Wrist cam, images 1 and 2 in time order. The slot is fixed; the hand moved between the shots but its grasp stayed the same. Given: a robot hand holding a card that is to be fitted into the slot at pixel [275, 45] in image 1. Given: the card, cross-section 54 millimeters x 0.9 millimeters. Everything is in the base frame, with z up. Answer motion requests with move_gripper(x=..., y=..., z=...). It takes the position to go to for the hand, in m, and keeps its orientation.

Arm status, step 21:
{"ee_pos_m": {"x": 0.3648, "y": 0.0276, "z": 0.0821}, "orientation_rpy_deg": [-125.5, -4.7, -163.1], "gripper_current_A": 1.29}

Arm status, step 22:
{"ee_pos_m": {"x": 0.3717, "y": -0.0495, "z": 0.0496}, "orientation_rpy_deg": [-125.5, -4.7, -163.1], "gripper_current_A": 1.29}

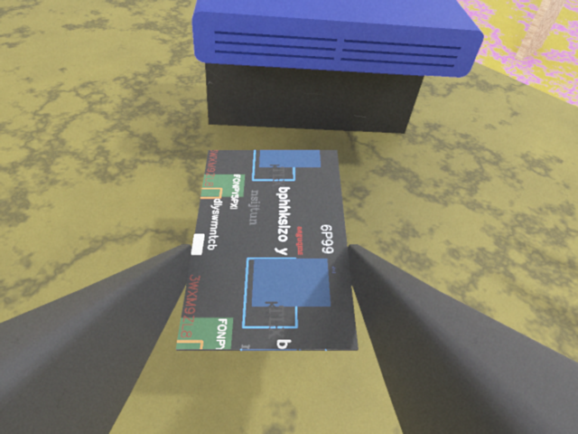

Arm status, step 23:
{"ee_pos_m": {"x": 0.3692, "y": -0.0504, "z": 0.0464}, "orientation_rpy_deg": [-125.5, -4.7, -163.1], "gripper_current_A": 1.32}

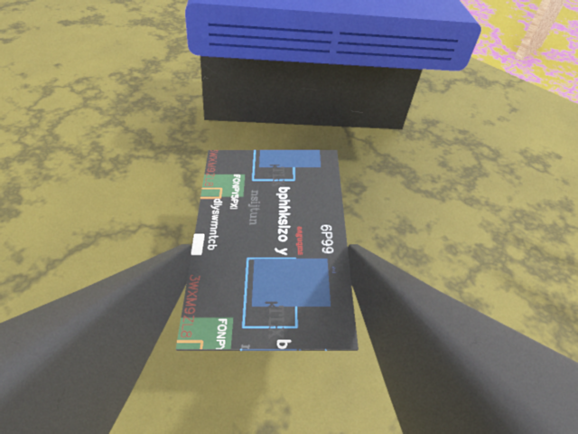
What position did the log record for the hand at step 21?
{"x": 0.3648, "y": 0.0276, "z": 0.0821}
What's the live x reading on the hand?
0.3692
